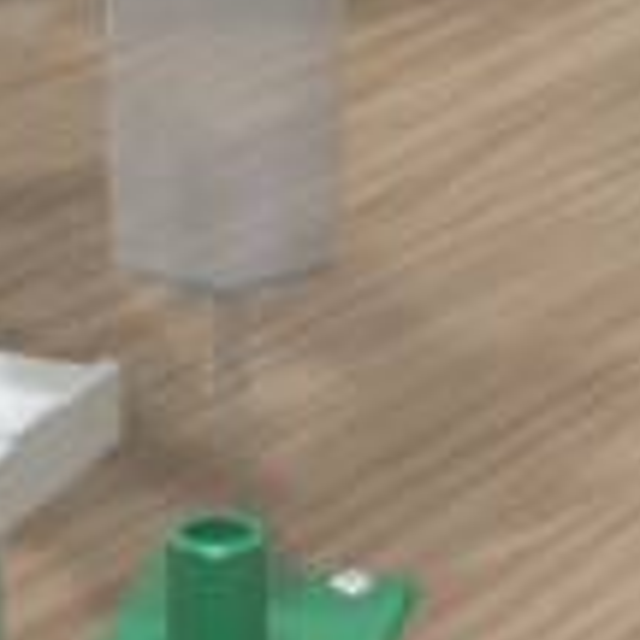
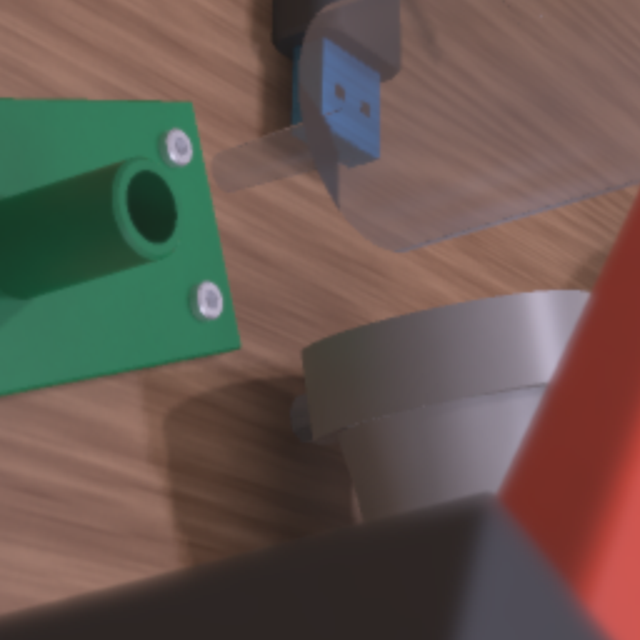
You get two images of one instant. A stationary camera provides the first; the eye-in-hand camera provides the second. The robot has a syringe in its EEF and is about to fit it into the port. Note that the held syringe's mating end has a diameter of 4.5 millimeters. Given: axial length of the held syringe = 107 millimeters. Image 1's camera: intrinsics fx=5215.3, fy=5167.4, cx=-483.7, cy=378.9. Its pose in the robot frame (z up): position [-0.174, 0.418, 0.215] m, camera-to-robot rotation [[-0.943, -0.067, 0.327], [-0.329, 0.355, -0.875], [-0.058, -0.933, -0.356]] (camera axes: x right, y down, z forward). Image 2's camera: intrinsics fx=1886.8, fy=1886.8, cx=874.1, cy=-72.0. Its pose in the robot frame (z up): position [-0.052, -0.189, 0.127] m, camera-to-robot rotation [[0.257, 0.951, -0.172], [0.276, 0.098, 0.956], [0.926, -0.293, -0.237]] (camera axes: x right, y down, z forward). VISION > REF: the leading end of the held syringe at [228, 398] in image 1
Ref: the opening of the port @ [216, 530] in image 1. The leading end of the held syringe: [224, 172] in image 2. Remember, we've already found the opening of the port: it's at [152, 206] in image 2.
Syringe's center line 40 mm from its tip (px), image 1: [225, 5]
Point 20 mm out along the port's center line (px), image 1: [214, 339]
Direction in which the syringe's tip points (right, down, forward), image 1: [0.06, 0.93, 0.36]
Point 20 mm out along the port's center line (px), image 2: [340, 148]
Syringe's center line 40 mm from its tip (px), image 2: [637, 43]
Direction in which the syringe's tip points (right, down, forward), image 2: [-0.93, 0.29, 0.24]
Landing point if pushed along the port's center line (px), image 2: [111, 207]
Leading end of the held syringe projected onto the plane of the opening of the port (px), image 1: [230, 509]

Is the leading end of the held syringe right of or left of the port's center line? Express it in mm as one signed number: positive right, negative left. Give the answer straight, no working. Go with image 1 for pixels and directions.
+1.3

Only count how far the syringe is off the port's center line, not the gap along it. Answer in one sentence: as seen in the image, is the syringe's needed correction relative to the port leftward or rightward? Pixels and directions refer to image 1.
Its needed correction is leftward.

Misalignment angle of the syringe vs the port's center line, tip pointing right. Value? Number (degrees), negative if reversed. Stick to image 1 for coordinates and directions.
0

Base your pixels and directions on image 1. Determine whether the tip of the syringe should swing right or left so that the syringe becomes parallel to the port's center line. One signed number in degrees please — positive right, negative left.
0

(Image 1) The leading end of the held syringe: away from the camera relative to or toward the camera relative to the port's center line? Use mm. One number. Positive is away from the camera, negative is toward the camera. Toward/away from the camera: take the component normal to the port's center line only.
+5.3

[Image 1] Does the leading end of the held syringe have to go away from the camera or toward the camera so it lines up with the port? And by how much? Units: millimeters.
Toward, 5.3 mm
